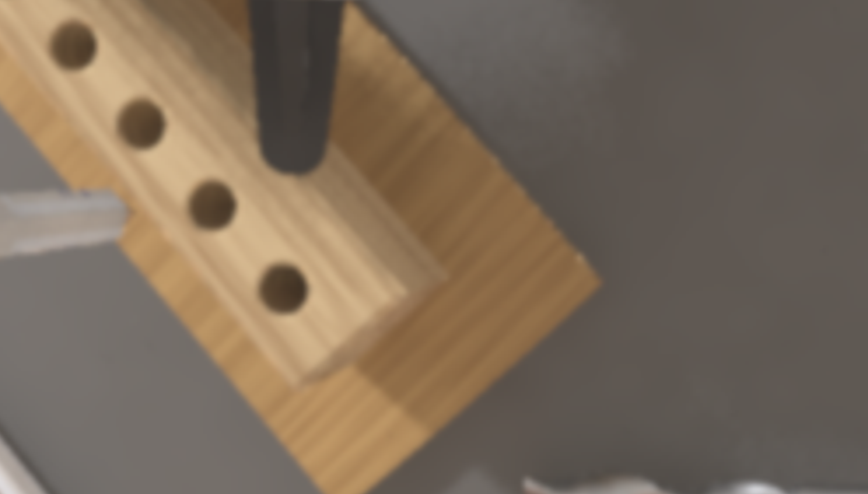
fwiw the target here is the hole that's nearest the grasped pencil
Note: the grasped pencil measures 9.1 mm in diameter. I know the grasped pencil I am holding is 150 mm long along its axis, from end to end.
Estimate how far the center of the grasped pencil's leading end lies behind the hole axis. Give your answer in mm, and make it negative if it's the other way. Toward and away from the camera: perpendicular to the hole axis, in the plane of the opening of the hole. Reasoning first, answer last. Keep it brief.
Leading end at (133, 212), hole at (211, 206)
Gap along the axis ≈ 37.1 mm
Pushed straight in, it lands at (204, 205)
Its miss has a component of 7.7 px away from the viewer
Scale that way ≈ 5.12 px/mm
Offset = 7.7 / 5.12 = 1.5 mm
So: 1.5
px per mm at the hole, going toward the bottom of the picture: 5.4
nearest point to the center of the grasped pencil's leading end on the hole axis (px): (141, 213)
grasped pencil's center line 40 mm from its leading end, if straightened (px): (32, 222)
